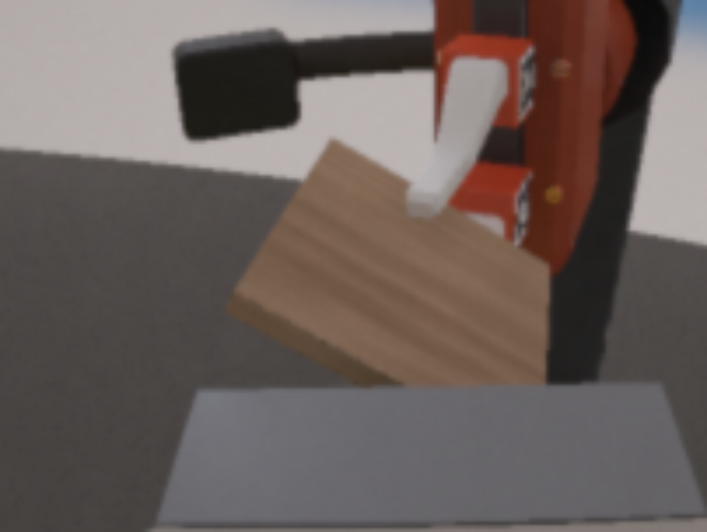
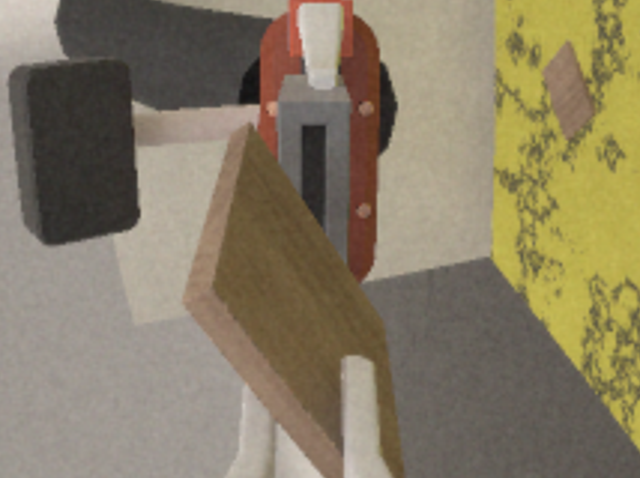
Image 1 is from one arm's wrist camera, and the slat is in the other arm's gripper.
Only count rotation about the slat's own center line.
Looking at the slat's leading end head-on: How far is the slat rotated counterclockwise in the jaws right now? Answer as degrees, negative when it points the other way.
-31.2
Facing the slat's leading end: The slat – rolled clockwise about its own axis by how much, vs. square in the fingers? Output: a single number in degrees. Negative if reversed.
31.2
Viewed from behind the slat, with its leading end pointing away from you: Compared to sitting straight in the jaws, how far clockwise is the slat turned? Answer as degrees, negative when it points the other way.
-31.2
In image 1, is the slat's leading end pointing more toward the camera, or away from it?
Toward
